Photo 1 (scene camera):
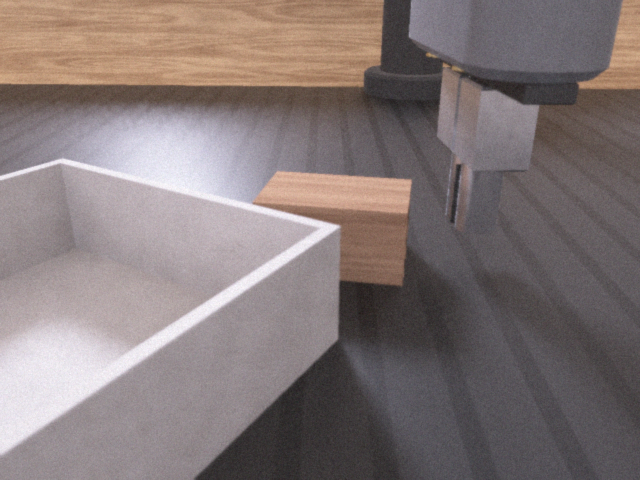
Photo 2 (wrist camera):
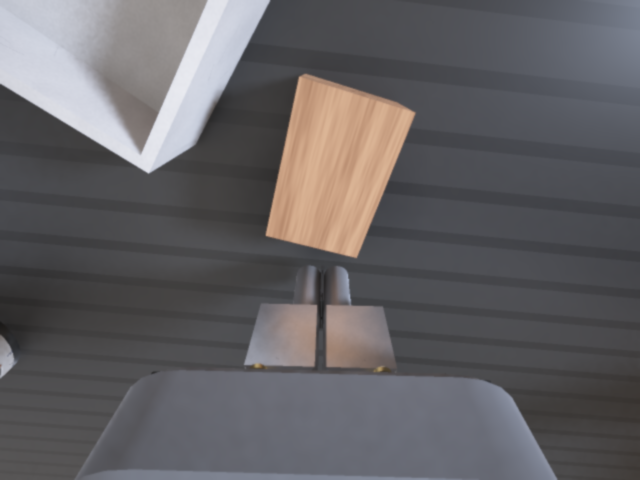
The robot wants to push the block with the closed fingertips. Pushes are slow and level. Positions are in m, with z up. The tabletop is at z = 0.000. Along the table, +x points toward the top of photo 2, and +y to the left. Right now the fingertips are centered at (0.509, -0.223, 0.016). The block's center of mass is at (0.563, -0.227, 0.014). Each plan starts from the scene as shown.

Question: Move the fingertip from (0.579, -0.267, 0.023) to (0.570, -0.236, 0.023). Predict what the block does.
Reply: It slides, and turns counterclockwise by about 25° (seen from above).

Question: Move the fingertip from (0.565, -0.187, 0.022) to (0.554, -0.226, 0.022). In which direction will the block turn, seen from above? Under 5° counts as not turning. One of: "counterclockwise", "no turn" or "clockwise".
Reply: counterclockwise

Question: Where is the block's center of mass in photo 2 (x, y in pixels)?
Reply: (331, 168)

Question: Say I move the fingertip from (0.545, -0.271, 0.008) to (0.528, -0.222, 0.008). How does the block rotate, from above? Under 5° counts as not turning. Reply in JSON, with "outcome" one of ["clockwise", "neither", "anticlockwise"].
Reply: {"outcome": "clockwise"}

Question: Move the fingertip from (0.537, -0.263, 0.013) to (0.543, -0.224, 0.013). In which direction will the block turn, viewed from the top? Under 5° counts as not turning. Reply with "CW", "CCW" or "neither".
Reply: CW

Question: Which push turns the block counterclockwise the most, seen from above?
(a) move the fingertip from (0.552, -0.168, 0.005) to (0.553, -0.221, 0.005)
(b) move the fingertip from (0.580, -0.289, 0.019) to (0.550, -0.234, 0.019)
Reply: (a)

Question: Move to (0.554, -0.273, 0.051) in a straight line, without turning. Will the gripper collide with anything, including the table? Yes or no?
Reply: Yes
